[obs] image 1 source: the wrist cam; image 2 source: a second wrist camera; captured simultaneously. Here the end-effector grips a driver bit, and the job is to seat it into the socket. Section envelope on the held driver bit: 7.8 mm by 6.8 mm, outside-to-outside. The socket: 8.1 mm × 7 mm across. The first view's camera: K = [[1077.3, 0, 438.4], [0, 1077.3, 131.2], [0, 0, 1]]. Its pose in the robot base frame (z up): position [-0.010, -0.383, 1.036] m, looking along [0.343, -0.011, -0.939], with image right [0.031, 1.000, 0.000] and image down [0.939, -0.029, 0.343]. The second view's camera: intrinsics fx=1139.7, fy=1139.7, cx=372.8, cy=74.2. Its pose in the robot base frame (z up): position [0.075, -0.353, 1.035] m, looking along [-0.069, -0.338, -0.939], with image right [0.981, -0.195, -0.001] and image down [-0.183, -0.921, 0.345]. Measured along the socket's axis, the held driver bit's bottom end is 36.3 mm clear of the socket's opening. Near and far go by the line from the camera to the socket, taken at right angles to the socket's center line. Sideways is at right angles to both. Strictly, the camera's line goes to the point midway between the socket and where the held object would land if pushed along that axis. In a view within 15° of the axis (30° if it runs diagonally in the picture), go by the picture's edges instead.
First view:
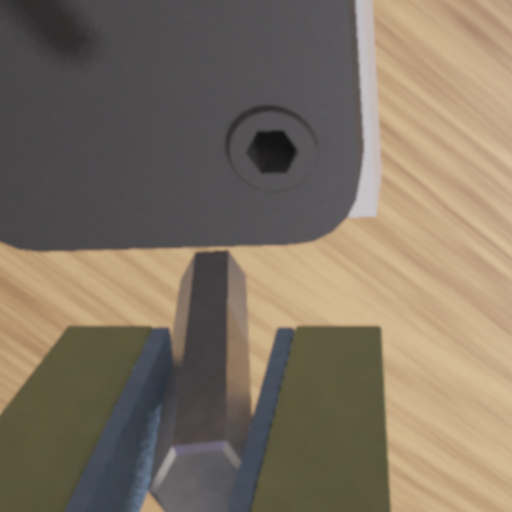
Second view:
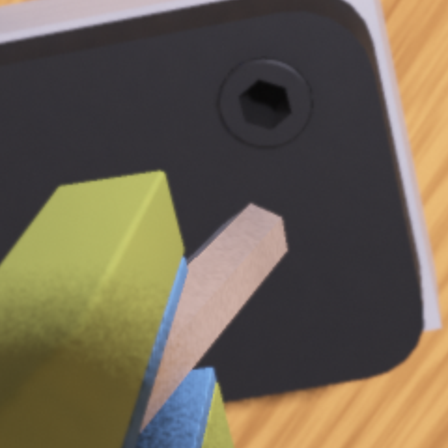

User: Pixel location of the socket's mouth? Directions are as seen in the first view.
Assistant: [272, 152]
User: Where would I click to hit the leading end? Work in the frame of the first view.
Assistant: [213, 276]
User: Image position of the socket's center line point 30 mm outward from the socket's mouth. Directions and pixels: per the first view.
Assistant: [237, 238]
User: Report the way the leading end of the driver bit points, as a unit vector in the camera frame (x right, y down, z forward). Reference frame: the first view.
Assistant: [-0.19, -0.17, 0.97]
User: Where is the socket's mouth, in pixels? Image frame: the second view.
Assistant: [265, 104]
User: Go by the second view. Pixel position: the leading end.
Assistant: [257, 234]
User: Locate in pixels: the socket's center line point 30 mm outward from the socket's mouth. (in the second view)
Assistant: [242, 197]
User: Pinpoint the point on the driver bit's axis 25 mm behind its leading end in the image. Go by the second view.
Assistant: [178, 321]
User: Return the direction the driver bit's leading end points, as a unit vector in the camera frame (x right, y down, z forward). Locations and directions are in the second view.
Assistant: [0.20, -0.19, 0.96]
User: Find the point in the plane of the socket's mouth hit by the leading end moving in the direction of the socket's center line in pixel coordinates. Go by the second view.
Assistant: [281, 115]
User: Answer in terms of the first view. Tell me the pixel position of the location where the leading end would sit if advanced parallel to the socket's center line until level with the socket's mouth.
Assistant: [260, 164]
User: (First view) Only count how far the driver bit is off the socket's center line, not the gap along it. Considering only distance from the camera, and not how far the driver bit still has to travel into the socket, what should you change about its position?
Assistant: Move it closer to the camera
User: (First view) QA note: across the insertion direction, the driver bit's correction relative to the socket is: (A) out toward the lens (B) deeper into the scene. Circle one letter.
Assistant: A
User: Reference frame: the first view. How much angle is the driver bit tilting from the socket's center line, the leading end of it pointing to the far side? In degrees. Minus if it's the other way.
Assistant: 13
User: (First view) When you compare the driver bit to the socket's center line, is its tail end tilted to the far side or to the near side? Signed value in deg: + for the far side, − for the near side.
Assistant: -13
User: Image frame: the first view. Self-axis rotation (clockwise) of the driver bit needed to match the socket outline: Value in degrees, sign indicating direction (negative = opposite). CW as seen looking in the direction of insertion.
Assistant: -2
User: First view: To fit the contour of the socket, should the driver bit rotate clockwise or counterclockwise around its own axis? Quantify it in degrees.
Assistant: counterclockwise, 2°
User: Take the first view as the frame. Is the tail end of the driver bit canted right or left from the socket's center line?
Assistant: right
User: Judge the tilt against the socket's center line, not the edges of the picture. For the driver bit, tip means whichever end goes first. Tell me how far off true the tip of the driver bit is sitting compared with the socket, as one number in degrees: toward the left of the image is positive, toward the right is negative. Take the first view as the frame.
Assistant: 6°
